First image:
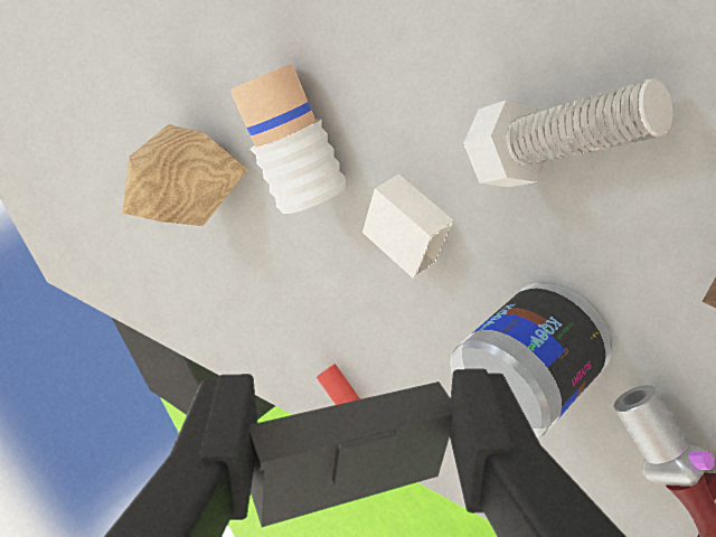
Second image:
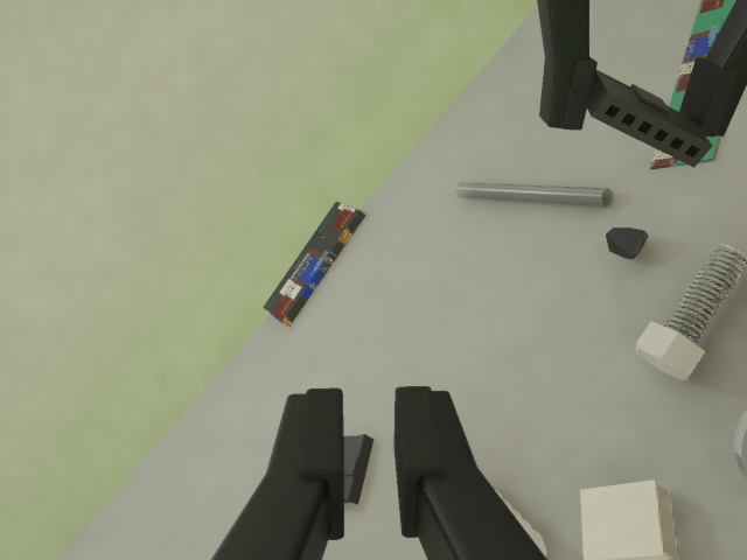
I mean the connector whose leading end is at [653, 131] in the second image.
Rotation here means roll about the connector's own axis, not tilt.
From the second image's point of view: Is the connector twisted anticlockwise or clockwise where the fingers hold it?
Clockwise
